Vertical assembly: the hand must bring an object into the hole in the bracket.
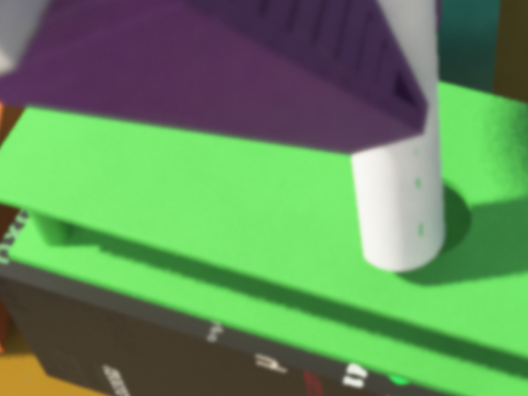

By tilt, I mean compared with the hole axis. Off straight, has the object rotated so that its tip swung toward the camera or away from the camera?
Toward the camera
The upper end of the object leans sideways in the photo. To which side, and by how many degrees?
Left, 2°
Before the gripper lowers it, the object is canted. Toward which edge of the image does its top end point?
Left
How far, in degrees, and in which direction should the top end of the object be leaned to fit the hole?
2° to the right
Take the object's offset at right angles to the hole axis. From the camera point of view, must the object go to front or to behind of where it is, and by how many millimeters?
To behind, 5.5 mm
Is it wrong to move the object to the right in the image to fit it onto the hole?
No
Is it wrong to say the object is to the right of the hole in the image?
Yes
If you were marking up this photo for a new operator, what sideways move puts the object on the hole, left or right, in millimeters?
Right, 3.3 mm
